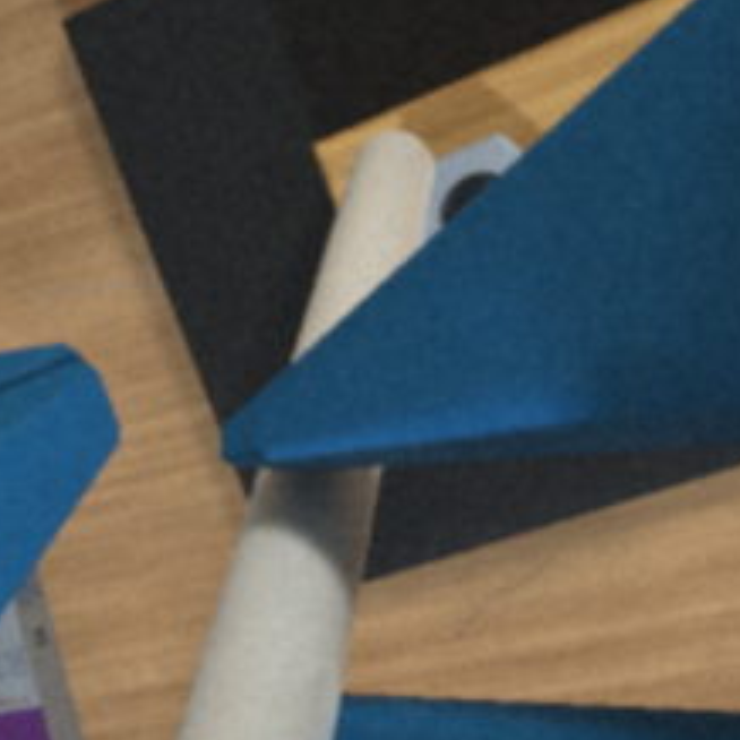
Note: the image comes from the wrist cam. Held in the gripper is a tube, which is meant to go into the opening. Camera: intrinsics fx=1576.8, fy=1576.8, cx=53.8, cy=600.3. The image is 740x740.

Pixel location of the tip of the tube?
(392, 171)
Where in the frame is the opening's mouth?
(481, 214)
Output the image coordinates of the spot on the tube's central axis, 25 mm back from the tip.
(371, 257)
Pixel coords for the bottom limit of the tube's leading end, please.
(390, 210)
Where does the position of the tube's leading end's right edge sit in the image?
(434, 170)
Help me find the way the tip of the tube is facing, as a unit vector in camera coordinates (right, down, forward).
[0.25, -0.56, 0.79]
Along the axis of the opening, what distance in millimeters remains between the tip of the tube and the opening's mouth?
Unclear when looking along the axis: roughly 8 to 29 mm. A side view would help.
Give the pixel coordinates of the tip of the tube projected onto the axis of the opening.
(471, 222)
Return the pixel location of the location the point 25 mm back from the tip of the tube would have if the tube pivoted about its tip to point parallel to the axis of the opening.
(359, 180)
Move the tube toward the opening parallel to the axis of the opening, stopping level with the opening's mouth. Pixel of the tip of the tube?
(407, 166)
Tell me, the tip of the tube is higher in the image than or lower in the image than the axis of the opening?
Higher
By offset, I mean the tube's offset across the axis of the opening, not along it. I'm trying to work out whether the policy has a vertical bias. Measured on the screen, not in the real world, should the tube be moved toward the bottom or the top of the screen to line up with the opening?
Bottom
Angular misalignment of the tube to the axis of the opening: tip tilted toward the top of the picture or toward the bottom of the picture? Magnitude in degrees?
17.3° up
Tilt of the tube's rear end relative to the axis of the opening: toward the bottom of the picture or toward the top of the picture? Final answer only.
Down
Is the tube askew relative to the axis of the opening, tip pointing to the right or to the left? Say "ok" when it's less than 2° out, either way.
Left
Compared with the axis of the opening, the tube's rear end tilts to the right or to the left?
Right
